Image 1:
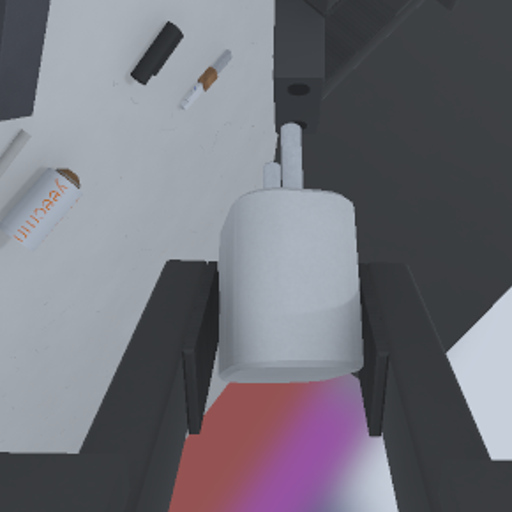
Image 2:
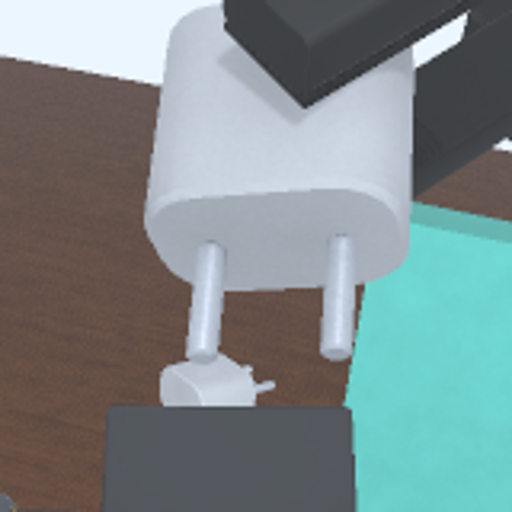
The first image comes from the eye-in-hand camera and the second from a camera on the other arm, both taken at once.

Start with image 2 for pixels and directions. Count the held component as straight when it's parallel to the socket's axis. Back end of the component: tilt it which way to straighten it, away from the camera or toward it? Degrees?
Away from the camera, 2°
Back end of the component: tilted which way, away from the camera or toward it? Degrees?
Toward the camera, 2°
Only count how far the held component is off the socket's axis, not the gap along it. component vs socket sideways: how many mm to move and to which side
5.1 mm, left
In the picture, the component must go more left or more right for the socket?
More left
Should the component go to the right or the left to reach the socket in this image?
The left
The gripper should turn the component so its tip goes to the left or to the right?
So the tip goes to the right.
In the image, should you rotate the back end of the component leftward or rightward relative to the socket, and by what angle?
Leftward, 5°
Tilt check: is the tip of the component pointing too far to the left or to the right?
left
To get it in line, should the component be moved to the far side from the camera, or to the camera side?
To the camera side, 4.1 mm.
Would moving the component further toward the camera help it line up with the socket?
Yes
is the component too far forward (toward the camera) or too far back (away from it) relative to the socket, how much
too far back, 4.1 mm
